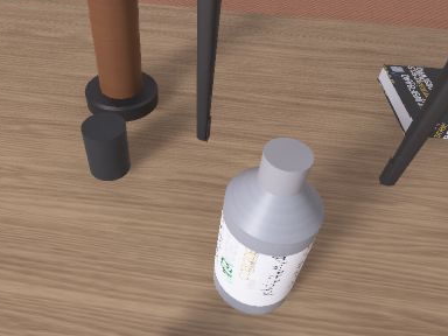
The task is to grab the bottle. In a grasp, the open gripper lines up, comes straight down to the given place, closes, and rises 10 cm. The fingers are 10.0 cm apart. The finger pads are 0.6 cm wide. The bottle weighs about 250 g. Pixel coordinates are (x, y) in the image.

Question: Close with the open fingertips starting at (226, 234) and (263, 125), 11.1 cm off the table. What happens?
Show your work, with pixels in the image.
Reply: Way in: clear.
The fingers overlap it by 0.3 cm from their tips.
They meet a corner or a slope.
That's too steep for friction to hold.
Answer: It slips out as the fingers close.
